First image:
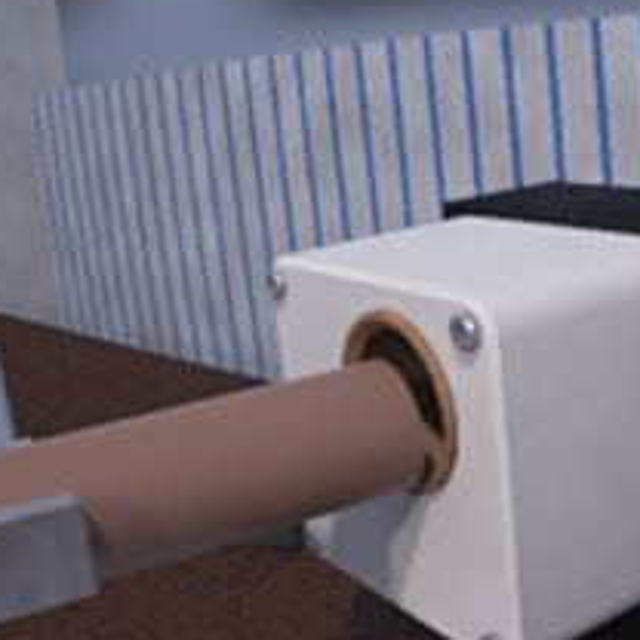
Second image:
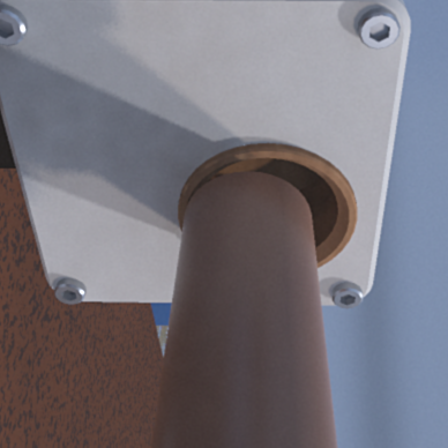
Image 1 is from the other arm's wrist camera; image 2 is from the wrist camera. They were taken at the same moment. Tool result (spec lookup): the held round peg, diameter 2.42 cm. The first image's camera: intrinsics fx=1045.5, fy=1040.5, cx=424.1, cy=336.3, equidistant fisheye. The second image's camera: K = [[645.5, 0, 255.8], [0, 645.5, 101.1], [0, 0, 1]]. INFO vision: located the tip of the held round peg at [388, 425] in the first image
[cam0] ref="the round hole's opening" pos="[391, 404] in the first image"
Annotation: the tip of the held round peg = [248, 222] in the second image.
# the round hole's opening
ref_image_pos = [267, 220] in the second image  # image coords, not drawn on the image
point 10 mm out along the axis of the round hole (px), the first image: [343, 420]
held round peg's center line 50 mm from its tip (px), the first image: [119, 498]
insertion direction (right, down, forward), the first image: [0.81, -0.23, 0.54]
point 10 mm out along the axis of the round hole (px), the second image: [266, 260]
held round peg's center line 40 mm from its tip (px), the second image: [244, 419]
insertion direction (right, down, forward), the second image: [0.02, -0.56, 0.83]
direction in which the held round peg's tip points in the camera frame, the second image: [0.00, -0.50, 0.86]
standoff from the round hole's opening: 0.1 cm
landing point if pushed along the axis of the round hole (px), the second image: [248, 219]
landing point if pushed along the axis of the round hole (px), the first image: [393, 423]
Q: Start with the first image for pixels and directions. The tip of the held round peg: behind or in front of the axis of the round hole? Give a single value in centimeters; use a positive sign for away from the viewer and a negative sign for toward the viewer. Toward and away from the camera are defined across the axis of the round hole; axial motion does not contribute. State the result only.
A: 0.2
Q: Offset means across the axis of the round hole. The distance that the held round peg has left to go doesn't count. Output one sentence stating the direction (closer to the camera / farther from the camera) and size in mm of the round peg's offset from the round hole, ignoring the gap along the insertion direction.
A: The round peg is 2 mm farther from the camera.
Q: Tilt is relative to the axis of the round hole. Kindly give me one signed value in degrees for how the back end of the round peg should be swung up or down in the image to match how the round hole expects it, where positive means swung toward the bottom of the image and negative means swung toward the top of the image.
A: +2°
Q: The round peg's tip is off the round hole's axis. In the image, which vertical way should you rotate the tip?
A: Up
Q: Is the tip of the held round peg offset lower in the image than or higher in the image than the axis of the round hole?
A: lower
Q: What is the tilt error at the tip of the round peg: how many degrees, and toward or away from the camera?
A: 3° toward the camera
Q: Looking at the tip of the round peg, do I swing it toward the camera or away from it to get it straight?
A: Away
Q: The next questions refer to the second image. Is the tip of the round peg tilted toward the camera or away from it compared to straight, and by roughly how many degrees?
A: Away from the camera, 4°
